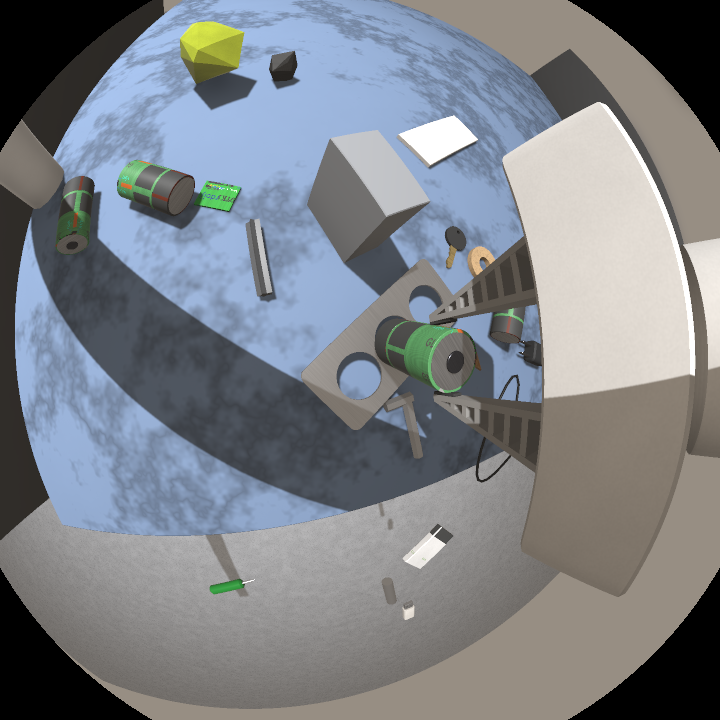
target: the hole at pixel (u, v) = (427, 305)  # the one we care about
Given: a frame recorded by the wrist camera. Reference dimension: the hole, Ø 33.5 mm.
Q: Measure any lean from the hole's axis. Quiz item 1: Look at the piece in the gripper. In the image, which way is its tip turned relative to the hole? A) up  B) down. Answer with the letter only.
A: A
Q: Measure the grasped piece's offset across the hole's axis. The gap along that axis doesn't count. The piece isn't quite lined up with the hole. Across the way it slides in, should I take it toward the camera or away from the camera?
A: away
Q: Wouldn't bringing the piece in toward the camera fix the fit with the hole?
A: No
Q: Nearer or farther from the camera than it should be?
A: nearer
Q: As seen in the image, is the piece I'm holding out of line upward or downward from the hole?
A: downward
